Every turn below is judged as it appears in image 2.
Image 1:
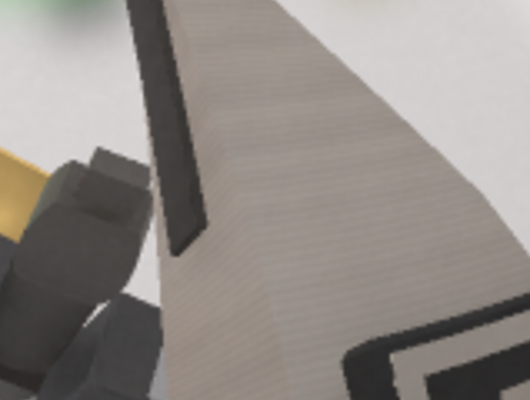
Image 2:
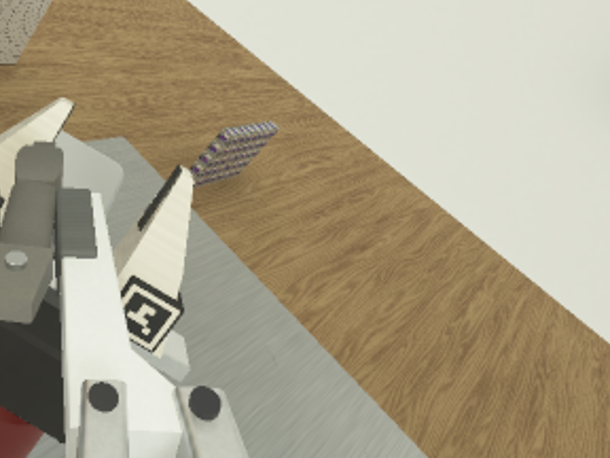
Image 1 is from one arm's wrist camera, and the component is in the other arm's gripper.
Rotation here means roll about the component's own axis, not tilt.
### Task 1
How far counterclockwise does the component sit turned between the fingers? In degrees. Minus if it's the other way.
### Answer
0

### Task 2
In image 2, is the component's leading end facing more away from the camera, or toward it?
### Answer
Away
